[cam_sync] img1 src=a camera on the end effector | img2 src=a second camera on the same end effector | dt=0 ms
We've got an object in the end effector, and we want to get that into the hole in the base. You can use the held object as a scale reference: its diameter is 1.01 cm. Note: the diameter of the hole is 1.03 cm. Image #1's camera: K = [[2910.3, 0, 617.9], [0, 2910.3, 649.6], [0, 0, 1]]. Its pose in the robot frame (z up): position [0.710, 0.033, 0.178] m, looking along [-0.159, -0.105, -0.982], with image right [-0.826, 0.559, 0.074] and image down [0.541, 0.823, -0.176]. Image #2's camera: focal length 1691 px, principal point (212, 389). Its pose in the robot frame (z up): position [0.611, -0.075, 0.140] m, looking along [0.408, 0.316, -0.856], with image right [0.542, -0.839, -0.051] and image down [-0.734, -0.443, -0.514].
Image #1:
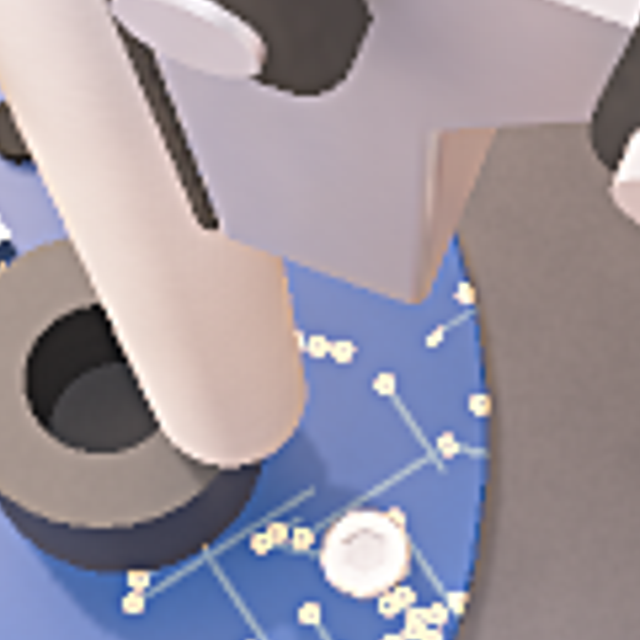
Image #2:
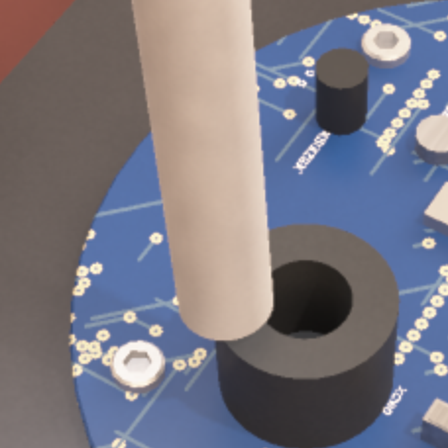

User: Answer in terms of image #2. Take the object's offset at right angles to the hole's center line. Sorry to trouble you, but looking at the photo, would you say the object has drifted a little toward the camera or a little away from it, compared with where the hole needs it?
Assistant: toward
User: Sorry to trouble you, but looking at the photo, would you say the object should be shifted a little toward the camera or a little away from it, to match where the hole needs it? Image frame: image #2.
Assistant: away
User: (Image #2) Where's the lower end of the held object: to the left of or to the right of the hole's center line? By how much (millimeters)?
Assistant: Left, 9 mm
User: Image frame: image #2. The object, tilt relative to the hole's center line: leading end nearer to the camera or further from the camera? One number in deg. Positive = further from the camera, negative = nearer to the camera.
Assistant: -4
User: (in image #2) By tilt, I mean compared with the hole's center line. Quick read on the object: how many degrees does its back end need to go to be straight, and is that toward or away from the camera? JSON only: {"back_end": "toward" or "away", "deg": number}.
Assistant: {"back_end": "toward", "deg": 4}
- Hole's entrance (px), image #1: (102, 378)
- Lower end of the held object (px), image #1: (229, 390)
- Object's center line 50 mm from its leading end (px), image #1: (164, 192)
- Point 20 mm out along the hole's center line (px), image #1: (68, 289)
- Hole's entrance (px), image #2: (305, 299)
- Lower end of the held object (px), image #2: (225, 302)
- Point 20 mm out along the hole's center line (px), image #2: (304, 185)
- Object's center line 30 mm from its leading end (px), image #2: (203, 103)
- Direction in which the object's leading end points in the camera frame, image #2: [0.08, 0.57, 0.82]
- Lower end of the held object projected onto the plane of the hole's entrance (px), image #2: (226, 317)
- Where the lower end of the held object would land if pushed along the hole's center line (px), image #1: (231, 401)
